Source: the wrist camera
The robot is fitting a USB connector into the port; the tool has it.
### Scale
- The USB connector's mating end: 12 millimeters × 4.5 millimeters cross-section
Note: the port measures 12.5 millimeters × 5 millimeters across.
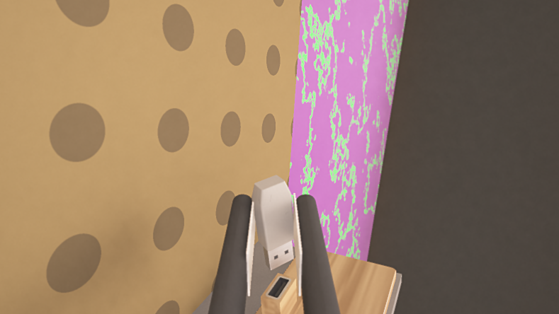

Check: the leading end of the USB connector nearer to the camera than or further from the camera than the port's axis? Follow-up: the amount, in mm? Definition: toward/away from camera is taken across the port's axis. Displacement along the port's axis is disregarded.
0.7 mm nearer
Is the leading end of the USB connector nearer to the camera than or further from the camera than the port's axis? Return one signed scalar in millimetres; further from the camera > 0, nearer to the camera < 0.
-0.7
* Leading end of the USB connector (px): (280, 261)
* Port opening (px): (278, 287)
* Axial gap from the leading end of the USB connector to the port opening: 14.2 mm
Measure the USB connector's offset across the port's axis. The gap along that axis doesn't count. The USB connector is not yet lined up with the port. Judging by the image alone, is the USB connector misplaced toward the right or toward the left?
Toward the right
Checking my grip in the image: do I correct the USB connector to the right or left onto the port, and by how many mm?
Left, 1.3 mm
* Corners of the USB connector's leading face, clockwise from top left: (265, 264), (288, 253), (294, 258), (270, 270)
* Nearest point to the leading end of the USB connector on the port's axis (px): (277, 261)
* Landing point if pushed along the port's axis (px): (281, 288)
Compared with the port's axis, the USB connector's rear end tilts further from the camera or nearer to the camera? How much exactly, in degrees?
5° nearer
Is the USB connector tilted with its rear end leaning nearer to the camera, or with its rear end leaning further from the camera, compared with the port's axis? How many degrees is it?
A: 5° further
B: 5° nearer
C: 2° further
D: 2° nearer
B
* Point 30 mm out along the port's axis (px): (274, 230)
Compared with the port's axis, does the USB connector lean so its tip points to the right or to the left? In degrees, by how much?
3° right
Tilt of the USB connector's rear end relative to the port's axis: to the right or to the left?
Left
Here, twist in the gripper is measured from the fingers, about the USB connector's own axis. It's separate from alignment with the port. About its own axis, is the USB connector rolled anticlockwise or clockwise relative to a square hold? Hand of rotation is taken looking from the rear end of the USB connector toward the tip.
Anticlockwise
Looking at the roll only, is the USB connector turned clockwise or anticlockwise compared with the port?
Clockwise
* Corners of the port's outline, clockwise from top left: (280, 277), (289, 280), (277, 298), (267, 294)
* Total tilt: 6°
